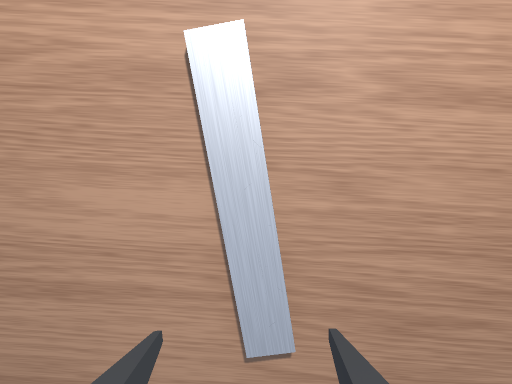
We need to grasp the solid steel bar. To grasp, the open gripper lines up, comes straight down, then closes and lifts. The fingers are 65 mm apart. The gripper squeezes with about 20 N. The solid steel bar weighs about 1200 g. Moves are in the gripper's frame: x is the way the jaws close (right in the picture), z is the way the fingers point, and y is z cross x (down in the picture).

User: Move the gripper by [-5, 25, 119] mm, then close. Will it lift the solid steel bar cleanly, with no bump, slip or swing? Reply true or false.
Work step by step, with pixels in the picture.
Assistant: Open fingertips: [207, 264] and [290, 262]
Their height above the table: 7 mm
Way in: clear.
The fingers overlap it by 8 mm from their tips.
Width at the pads: 40 mm
Once gripped, the pads press on it about 5° from head-on.
Weight: about 1200 g
Center of mass: [245, 205], 47 mm horizontally from the middle of where it's gripped
That's more twist than the pads can resist.
Answer: false

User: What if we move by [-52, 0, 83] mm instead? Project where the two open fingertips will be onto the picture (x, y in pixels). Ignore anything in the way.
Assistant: [124, 254] and [222, 252]

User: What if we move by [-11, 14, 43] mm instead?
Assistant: [171, 306] and [291, 304]

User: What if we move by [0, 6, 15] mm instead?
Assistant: [174, 324] and [321, 322]
